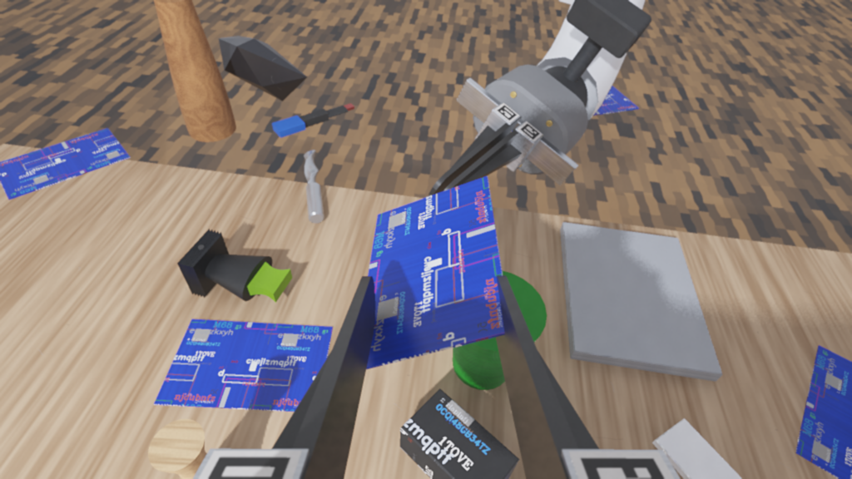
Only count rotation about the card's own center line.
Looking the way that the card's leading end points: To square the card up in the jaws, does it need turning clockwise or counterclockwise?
clockwise
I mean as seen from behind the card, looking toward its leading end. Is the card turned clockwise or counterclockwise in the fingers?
counterclockwise
